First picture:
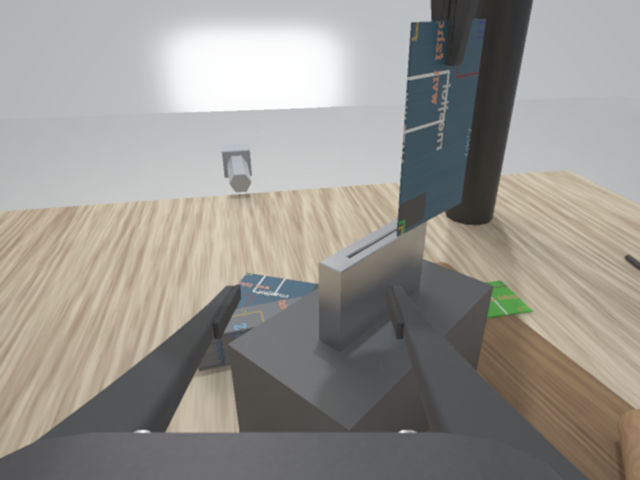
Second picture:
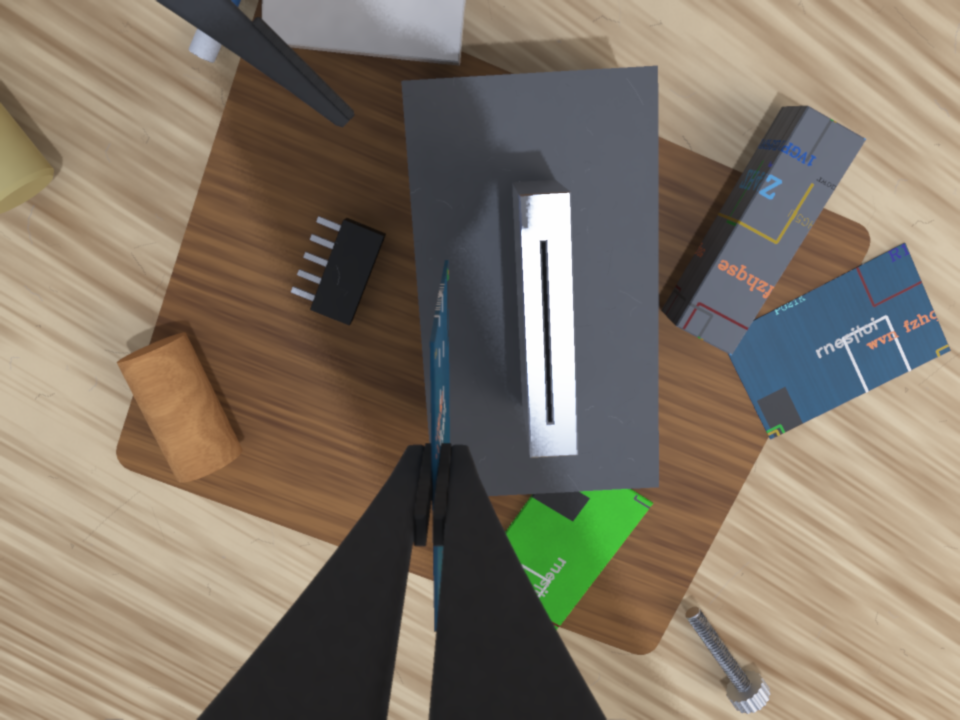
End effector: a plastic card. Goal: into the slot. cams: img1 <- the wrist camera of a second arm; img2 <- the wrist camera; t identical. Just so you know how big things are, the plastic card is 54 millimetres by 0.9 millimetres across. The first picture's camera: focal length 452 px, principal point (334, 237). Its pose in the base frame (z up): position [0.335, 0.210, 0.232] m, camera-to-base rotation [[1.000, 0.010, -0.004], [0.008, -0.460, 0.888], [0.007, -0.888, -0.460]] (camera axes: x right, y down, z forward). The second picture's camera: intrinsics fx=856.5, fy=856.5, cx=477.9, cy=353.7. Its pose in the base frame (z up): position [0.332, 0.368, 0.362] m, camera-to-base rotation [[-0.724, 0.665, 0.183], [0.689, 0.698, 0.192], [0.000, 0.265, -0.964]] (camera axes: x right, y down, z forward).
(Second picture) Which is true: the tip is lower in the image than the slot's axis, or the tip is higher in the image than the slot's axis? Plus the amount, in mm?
Lower, 2 mm
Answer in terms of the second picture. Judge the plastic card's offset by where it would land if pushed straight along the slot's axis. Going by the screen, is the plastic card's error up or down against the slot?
The error is down on the screen.
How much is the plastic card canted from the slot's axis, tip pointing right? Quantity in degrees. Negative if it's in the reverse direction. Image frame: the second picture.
-1
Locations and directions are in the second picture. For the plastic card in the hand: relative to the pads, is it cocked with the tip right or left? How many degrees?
Left, 1 deg
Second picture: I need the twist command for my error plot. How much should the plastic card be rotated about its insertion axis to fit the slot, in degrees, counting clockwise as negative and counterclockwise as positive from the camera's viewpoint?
3°
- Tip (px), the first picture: (431, 218)
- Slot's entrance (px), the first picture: (380, 238)
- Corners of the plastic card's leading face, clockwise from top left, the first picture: (398, 235), (458, 203), (459, 203), (399, 236)
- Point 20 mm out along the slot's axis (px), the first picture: (382, 203)
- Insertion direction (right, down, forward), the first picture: [-0.01, 0.89, 0.46]
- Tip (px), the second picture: (447, 360)
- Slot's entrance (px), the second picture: (547, 335)
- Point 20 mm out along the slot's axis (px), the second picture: (552, 353)
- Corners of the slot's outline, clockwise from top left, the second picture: (541, 245), (546, 244), (552, 420), (547, 420)
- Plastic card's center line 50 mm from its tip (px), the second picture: (441, 423)
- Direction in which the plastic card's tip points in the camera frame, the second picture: [-0.01, -0.26, 0.97]
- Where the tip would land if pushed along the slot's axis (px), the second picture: (449, 341)
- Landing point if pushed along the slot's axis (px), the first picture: (426, 255)
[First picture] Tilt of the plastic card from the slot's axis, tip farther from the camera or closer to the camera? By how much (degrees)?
0 deg
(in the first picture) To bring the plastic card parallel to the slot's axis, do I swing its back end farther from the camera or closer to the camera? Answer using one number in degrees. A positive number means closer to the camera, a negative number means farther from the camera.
0
